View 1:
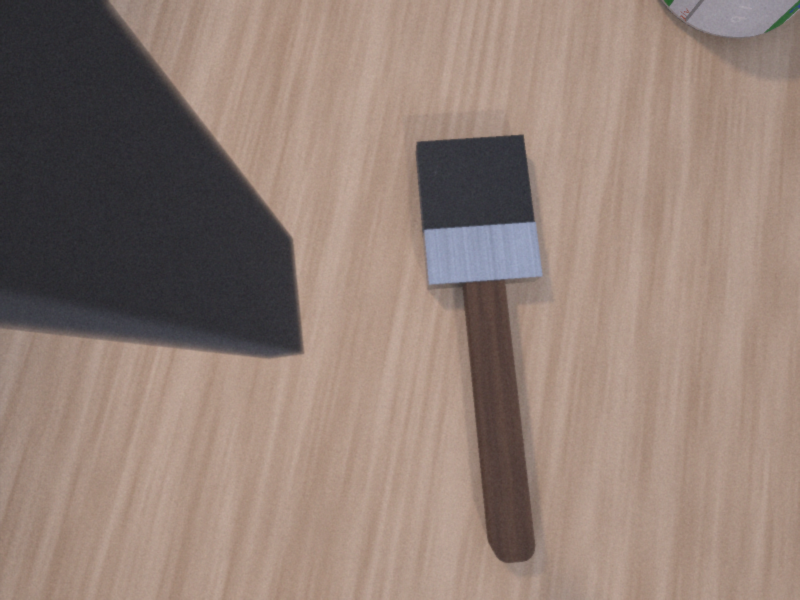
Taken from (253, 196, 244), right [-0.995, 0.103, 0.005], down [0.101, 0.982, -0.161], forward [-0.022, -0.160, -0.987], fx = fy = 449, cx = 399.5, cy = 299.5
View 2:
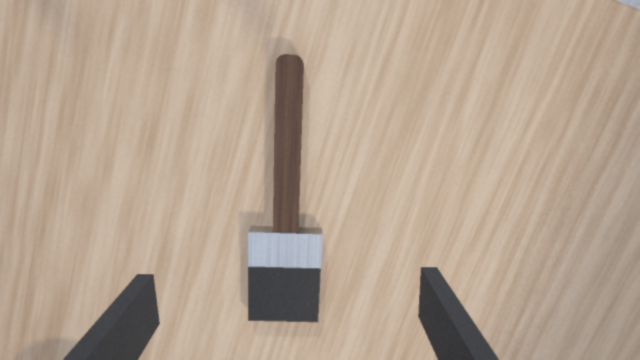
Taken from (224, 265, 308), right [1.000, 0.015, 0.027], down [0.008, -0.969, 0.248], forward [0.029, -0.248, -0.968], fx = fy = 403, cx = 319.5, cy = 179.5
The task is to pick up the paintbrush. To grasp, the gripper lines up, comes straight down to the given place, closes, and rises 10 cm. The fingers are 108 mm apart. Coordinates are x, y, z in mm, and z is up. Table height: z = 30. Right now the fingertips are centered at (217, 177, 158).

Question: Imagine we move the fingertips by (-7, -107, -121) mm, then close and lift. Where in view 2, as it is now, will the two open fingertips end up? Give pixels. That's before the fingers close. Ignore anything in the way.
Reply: (217, 339) and (357, 335)

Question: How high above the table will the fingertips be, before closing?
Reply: 7 mm

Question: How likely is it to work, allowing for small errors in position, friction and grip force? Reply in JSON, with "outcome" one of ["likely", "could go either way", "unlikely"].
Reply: {"outcome": "unlikely"}
